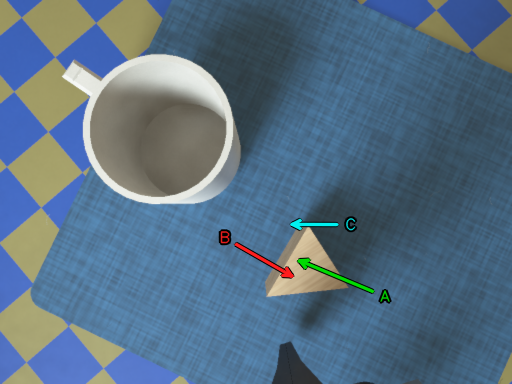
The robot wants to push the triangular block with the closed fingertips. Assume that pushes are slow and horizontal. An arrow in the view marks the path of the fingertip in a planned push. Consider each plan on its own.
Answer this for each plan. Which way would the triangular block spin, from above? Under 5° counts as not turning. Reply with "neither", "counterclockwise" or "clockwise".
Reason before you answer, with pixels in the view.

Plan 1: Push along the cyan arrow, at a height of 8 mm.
Center of mass: [303, 264]
Path: [336, 224] to [292, 224]
Looking along the push, its line passes 27 mm right of the center of mass.
Pushing on the right turns it counterclockwise.
Answer: counterclockwise

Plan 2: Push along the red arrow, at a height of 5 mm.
Center of mass: [303, 264]
Path: [236, 244] to [291, 275]
Looking along the push, its line passes 13 mm right of the center of mass.
Pushing on the right turns it counterclockwise.
Answer: counterclockwise
